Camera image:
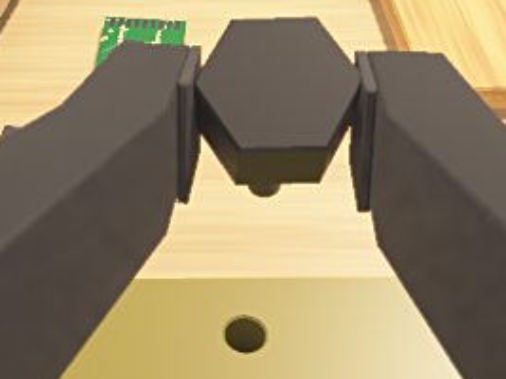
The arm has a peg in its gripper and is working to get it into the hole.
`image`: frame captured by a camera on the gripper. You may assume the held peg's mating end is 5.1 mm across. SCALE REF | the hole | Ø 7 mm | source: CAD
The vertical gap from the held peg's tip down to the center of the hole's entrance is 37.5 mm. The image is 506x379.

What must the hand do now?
Tilt the peg's top 20.8° further from the camera, pivoting on its leading end. Then slide it straight in.
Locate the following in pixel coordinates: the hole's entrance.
(245, 334)
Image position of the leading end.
(263, 182)
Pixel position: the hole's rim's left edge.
(224, 331)
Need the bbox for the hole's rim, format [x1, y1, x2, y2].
[224, 317, 265, 351]
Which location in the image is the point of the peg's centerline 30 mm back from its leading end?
(277, 87)
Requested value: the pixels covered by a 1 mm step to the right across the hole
6.0
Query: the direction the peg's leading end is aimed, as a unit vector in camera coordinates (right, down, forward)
[0.05, 0.44, 0.90]
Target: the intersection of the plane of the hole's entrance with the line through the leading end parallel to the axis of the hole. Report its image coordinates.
(248, 334)
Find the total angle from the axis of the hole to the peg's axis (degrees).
20.9°
